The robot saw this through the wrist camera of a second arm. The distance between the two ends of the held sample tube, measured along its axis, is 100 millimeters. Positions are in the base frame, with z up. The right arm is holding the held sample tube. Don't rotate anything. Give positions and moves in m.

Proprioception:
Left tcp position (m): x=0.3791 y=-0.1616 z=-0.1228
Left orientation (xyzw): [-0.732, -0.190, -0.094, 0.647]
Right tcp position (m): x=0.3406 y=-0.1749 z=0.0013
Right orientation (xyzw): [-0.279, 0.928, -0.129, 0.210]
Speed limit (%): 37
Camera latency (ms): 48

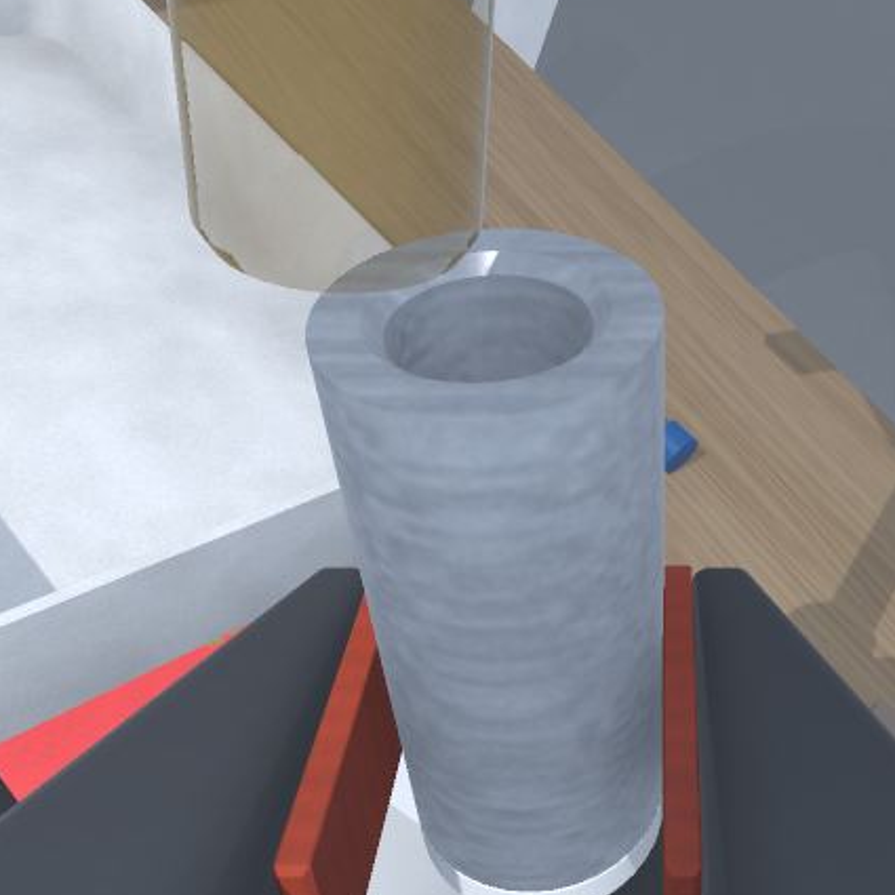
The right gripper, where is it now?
x=0.3406 y=-0.1749 z=0.0013

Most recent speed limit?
37%

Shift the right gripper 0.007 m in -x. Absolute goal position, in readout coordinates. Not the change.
x=0.3336 y=-0.1749 z=0.0013
